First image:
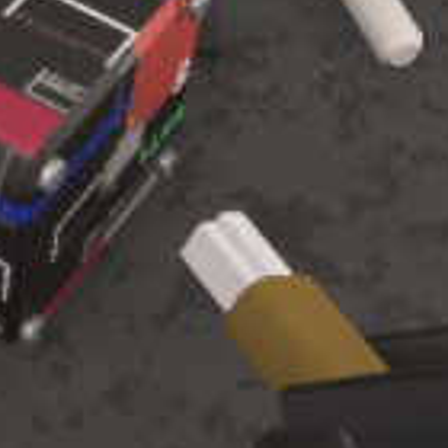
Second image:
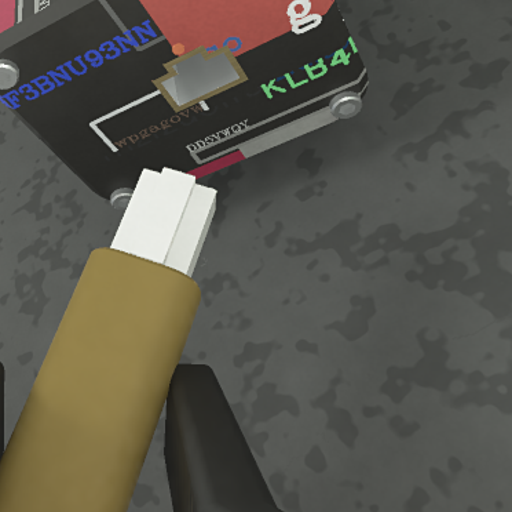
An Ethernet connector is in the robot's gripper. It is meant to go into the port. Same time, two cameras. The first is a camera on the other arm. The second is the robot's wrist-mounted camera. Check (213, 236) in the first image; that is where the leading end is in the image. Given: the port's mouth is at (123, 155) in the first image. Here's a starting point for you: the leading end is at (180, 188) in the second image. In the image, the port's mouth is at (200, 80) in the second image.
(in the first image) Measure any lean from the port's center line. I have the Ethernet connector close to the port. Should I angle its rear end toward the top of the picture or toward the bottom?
Top

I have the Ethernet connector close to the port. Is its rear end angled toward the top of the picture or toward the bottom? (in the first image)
Bottom

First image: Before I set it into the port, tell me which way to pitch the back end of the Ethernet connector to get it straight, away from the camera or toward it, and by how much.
Away from the camera by 20°

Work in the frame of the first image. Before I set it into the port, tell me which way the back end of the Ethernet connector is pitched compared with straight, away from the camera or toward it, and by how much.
Toward the camera by 20°

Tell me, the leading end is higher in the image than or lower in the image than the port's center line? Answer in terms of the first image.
Lower

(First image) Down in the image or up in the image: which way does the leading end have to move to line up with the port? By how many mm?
Up, 5.1 mm

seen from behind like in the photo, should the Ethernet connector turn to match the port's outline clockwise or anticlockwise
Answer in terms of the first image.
anticlockwise

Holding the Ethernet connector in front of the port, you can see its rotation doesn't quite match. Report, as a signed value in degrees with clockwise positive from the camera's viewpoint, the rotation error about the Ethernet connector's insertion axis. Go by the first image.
+28 degrees

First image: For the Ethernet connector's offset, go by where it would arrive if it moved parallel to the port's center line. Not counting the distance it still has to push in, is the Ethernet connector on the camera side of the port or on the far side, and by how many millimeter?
On the camera side, 4.4 mm.
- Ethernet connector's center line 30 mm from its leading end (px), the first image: (320, 368)
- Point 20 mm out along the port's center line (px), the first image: (226, 208)
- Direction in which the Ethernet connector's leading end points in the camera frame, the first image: [-0.50, -0.59, 0.64]
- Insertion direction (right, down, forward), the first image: [-0.84, -0.41, 0.34]
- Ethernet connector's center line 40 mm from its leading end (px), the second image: (80, 442)
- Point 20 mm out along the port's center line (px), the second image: (219, 167)
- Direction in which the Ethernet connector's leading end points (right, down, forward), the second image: [0.38, -0.81, 0.44]
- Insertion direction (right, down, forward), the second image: [-0.05, -0.74, 0.67]
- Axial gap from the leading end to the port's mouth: 21.1 mm
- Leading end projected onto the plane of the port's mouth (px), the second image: (165, 95)
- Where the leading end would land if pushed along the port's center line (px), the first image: (102, 178)

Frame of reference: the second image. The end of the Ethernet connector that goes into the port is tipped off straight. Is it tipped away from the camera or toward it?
toward

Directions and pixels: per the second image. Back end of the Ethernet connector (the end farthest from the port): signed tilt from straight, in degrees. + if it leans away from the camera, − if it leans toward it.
8°
